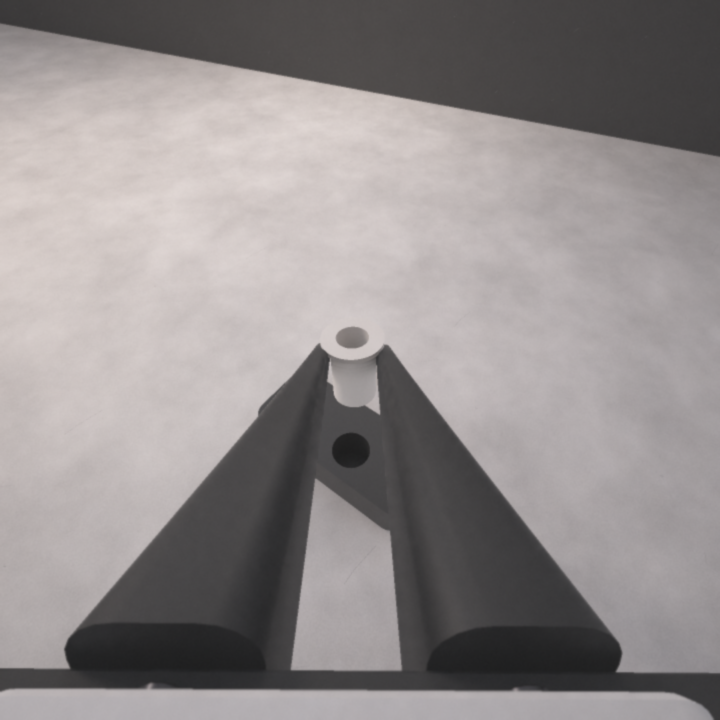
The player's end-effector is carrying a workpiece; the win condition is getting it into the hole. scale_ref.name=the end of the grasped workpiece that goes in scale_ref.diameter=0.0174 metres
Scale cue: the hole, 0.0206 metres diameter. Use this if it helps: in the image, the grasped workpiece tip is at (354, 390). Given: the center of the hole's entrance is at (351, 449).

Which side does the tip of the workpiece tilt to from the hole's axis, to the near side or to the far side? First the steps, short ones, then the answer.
Tip at (354, 390)
20 mm back along its center line: (353, 355)
If it were straight, that would be at (355, 361)
The difference has a component of 5.6 px to the far side
At about 2.08 px/mm, that's 5.6 / 2.08 = 2.7 mm
Its back end leans asin(2.7 / 20) = 8° that way, so its tip points to the near side
So: Near side
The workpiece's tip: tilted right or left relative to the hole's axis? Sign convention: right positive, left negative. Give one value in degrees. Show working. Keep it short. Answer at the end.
Tip at (354, 390)
20 mm back along its center line: (353, 355)
If it were straight, that would be at (355, 361)
The difference has a component of 1.9 px left
At about 2.65 px/mm, that's 1.9 / 2.65 = 0.7 mm
Its back end leans asin(0.7 / 20) = 2° that way, so its tip points right
So: 2
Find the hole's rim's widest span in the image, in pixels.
38
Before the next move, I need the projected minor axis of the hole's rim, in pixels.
35
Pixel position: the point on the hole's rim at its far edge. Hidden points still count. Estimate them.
(351, 432)
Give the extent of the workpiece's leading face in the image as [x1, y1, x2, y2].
[333, 375, 375, 407]
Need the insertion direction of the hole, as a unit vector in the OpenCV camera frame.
[-0.02, 0.62, 0.79]
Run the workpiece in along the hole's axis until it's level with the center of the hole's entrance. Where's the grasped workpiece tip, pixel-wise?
(354, 451)
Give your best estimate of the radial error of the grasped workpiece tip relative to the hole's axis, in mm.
2.1
